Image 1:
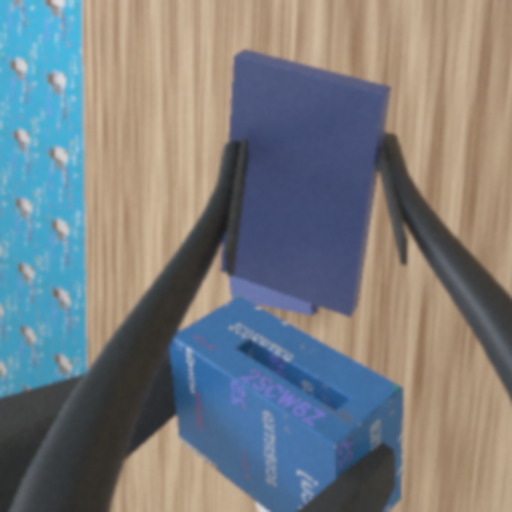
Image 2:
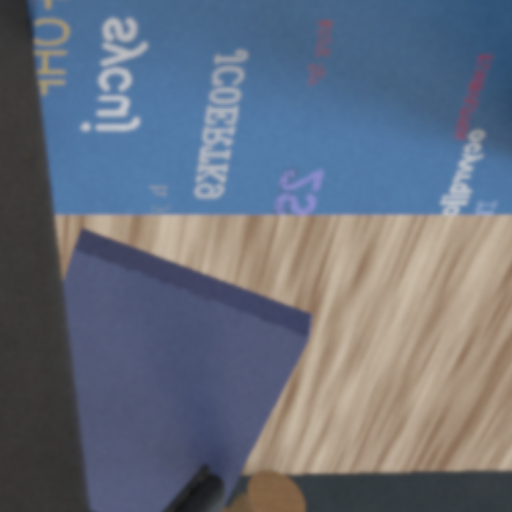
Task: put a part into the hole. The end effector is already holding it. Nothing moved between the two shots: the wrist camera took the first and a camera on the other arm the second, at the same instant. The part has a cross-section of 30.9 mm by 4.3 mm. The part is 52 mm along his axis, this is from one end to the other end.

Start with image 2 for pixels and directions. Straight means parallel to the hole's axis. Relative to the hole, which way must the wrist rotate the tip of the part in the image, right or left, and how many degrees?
Left, 9 degrees
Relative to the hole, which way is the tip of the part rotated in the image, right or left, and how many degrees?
Right, 9 degrees
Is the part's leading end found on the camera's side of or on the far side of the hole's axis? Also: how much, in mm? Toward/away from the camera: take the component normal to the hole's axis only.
Far side, 0.2 mm
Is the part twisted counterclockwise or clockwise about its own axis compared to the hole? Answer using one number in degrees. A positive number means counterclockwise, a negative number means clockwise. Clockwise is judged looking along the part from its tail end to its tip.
20
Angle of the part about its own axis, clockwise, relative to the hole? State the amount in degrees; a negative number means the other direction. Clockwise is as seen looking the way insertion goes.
-20
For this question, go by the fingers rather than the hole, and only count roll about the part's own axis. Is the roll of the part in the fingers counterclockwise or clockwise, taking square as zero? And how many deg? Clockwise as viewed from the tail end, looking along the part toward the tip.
Clockwise, 25°
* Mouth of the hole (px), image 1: (290, 371)
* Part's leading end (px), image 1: (288, 289)
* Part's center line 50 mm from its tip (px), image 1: (310, 78)
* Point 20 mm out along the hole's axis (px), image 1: (287, 295)
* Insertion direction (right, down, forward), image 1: [0.01, 0.95, 0.31]
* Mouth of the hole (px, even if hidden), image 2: (212, 156)
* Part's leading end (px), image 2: (191, 280)
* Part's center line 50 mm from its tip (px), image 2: (105, 496)
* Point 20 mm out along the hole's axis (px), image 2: (193, 273)
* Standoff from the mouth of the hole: 21.5 mm
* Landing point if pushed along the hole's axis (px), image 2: (212, 155)
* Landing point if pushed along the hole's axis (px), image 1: (291, 371)
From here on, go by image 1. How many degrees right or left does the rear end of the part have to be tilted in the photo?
7° left.
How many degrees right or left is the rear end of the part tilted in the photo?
7° right.
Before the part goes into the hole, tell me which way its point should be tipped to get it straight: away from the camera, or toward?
Toward
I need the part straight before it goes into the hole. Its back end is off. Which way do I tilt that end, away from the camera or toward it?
Away from the camera.
